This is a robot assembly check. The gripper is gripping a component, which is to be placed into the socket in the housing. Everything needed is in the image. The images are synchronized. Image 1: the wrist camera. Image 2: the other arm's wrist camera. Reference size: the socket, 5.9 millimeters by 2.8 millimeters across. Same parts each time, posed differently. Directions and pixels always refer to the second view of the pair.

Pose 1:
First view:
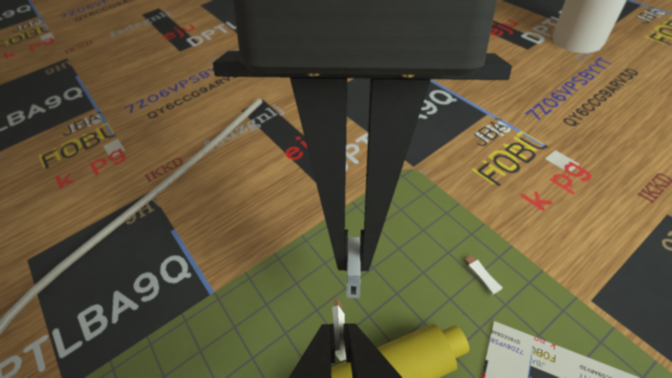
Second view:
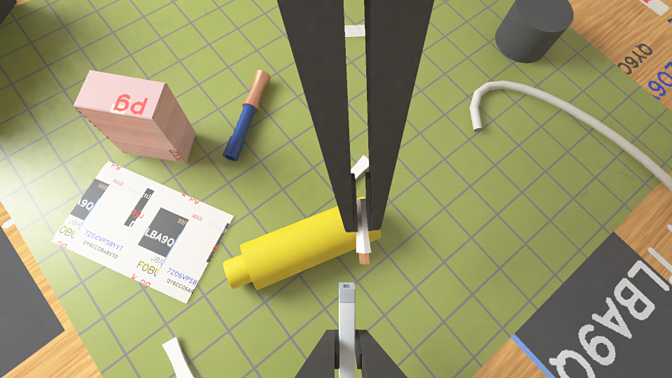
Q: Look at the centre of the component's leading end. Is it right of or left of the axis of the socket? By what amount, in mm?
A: 7 mm right

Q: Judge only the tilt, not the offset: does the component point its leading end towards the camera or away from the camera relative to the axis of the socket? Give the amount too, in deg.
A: 5° towards

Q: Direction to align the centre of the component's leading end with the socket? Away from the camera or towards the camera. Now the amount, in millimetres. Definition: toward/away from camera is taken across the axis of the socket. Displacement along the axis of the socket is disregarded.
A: 1 mm away

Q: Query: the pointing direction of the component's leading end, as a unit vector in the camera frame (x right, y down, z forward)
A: [0.07, 1.00, -0.05]

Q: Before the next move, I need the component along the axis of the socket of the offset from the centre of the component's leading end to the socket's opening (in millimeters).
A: 10

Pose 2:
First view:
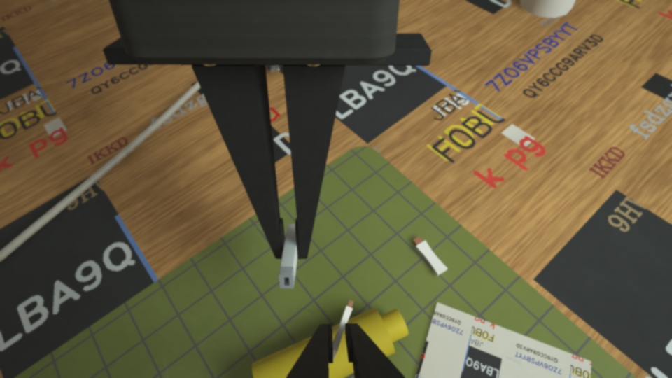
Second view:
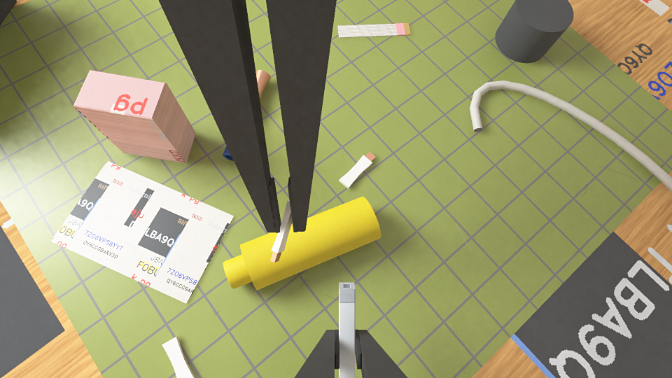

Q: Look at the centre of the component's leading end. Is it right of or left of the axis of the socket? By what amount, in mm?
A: 31 mm left

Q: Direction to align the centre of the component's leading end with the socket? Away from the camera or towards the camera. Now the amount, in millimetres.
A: 7 mm towards

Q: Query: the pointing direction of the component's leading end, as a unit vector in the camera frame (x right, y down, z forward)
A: [-0.31, 0.95, 0.03]

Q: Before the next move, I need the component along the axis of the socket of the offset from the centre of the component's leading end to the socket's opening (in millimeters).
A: 10
